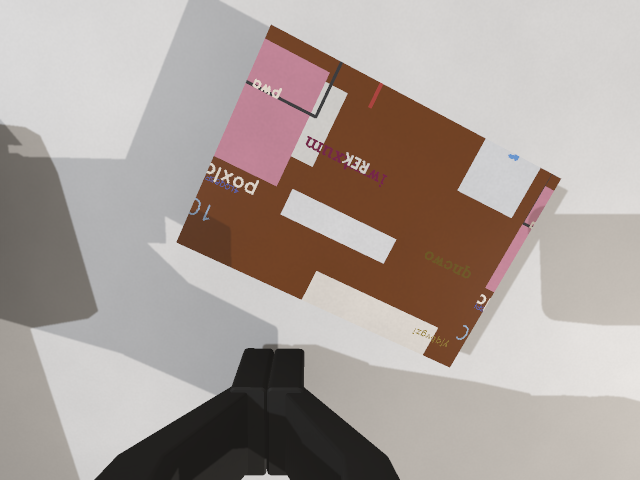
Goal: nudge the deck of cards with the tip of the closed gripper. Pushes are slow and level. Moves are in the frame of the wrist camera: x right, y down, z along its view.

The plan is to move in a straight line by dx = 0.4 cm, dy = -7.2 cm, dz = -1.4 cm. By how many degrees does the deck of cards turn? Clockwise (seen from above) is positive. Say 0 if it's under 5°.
45

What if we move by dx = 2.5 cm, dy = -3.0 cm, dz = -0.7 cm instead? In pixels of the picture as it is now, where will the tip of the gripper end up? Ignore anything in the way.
(356, 293)

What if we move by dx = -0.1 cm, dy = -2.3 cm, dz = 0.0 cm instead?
(271, 312)
